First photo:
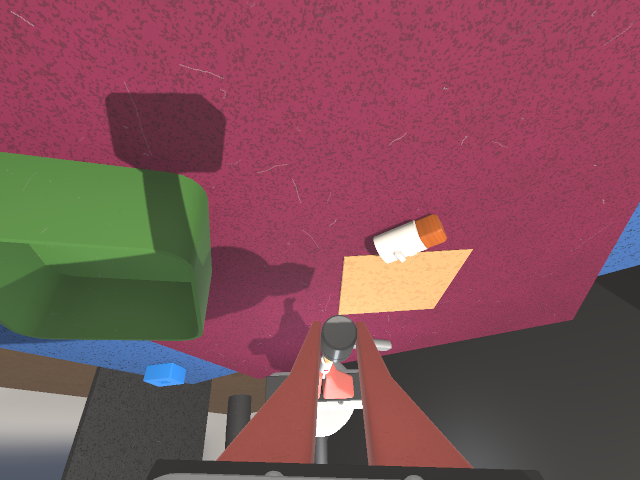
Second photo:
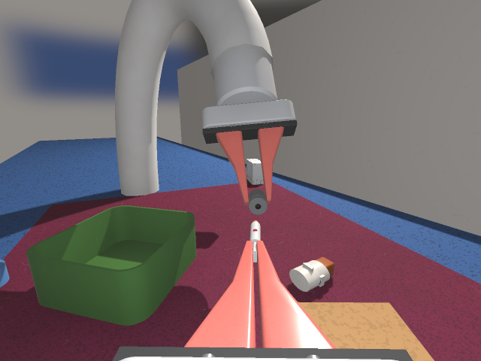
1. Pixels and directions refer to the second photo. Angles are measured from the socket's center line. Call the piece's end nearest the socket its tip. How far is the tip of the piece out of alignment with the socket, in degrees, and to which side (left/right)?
2.0 degrees, right

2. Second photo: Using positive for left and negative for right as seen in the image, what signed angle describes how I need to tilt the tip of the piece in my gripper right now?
2.0°

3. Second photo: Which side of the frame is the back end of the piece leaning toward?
Left

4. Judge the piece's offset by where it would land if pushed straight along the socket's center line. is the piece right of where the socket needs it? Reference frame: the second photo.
no

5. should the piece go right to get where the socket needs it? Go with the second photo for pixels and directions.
yes
